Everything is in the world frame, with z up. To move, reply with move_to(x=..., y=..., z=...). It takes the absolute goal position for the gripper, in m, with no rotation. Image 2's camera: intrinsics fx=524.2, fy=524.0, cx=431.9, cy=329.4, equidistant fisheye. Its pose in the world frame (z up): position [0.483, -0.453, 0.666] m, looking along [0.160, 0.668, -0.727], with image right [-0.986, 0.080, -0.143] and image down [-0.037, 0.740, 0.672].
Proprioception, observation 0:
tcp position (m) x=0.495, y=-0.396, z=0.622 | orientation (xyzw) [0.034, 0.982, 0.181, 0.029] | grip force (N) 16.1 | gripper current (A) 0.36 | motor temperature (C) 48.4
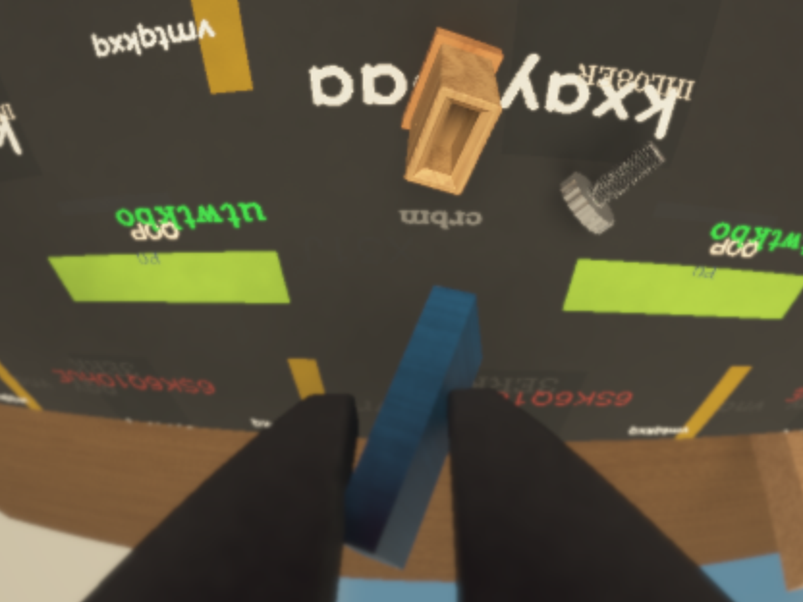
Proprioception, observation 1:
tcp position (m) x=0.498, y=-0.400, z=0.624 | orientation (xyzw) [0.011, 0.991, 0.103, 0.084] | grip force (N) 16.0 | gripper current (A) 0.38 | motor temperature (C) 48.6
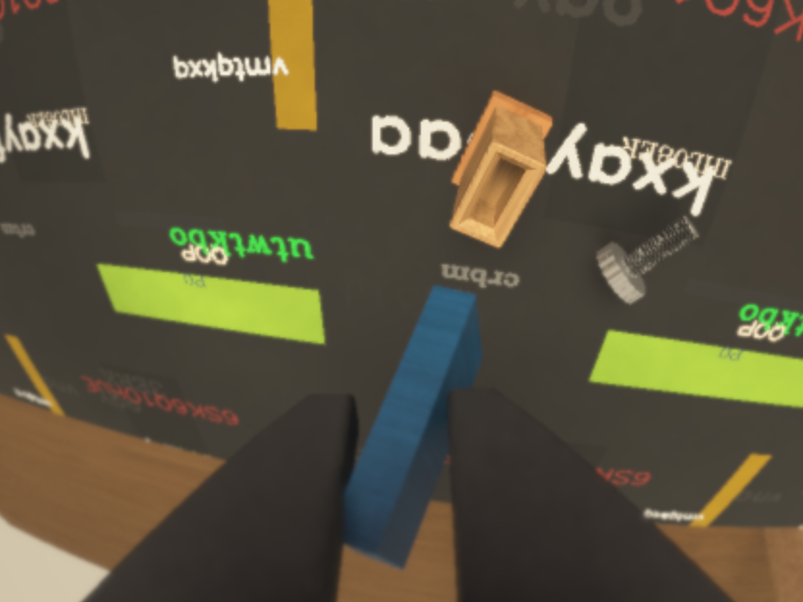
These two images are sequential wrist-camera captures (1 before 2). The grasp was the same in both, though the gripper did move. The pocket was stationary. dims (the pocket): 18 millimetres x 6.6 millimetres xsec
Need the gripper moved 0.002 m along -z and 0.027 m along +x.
move_to(x=0.525, y=-0.400, z=0.622)
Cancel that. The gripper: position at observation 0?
x=0.495, y=-0.396, z=0.622
